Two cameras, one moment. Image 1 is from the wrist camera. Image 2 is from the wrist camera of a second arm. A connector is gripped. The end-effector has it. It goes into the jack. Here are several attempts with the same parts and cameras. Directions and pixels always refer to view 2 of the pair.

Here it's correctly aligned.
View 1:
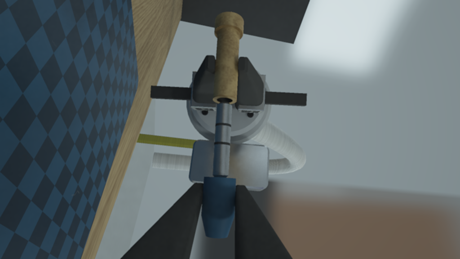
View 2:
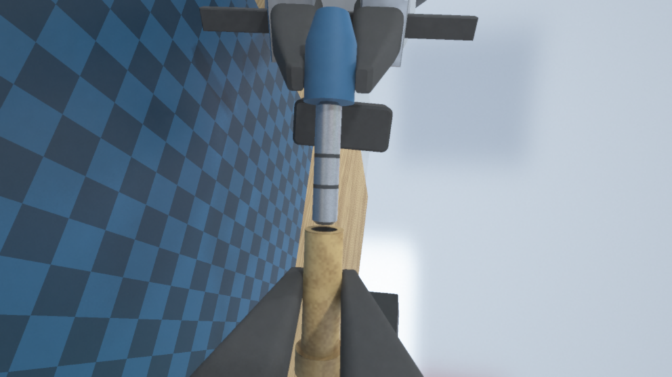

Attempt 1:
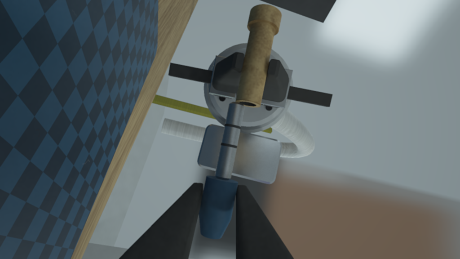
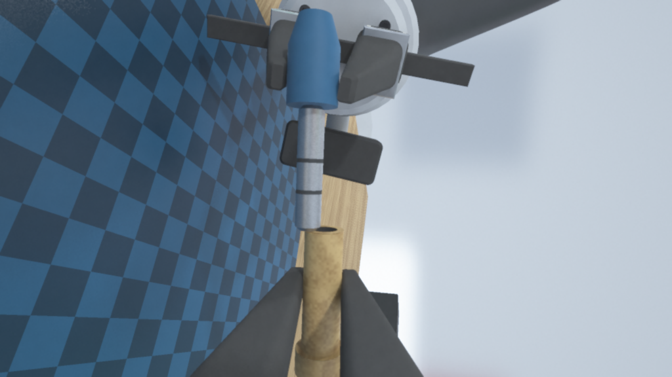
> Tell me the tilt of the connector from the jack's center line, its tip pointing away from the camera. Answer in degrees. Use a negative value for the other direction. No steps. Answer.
-0.2
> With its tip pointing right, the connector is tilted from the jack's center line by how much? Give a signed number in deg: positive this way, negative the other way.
-0.3
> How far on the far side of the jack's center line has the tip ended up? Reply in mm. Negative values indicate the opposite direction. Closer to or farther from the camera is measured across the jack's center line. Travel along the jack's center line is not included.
-1.7
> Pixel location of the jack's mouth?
[324, 229]
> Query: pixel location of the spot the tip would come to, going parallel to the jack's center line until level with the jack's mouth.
[307, 230]
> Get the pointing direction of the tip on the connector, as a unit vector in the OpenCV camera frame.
[-0.04, 1.00, 0.08]
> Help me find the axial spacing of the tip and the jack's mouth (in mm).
0.2 mm

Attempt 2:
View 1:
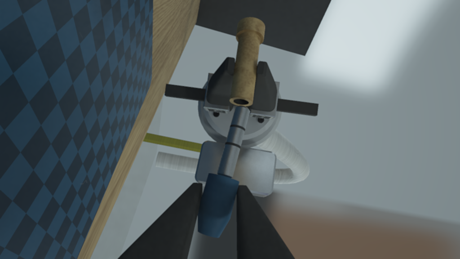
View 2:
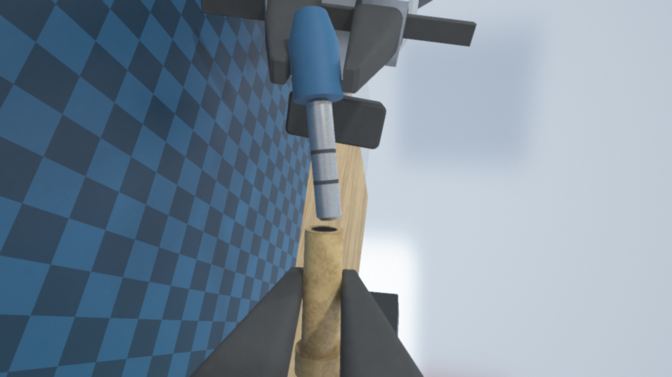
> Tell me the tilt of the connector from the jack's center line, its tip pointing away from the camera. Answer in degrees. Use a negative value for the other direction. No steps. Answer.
-2.5
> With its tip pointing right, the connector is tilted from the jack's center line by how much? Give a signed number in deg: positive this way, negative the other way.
7.3
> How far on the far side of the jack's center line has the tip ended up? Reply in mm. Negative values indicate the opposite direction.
0.0
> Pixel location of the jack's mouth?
[324, 229]
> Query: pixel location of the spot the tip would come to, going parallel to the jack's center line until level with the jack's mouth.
[328, 229]
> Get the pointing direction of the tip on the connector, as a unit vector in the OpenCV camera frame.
[0.09, 0.99, 0.05]
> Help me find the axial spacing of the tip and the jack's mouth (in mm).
2.5 mm

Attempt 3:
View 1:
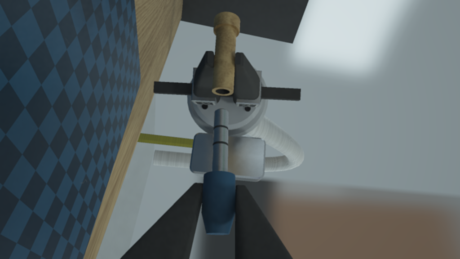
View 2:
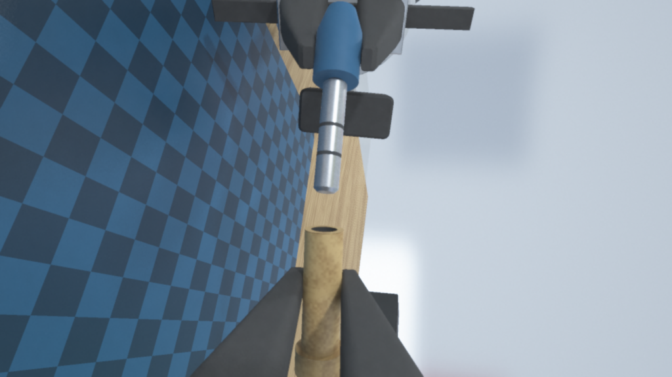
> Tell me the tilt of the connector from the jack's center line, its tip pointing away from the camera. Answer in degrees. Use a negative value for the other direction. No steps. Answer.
-15.2
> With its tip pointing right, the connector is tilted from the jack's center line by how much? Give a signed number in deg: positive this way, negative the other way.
-2.9
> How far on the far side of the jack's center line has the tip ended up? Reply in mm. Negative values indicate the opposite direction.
0.0
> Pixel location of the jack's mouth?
[324, 229]
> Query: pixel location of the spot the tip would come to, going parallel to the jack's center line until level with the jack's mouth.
[324, 229]
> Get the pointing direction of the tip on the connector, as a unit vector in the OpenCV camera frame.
[-0.08, 0.98, -0.18]
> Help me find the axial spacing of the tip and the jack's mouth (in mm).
9.4 mm
